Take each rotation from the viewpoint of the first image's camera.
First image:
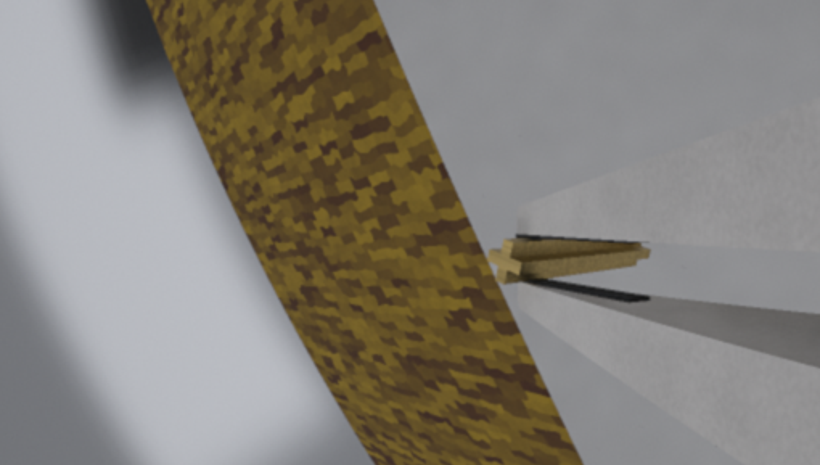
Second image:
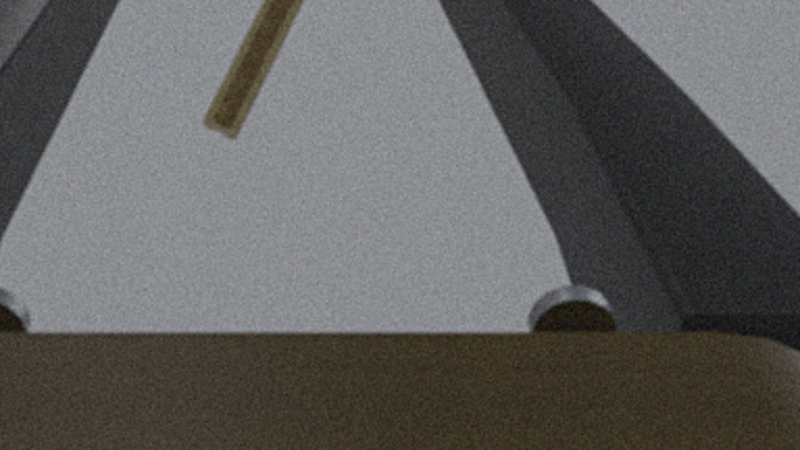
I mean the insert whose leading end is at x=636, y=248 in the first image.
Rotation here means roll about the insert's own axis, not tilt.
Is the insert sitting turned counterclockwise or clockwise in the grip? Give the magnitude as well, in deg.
17 degrees clockwise

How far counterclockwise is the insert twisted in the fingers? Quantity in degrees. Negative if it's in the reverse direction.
-17
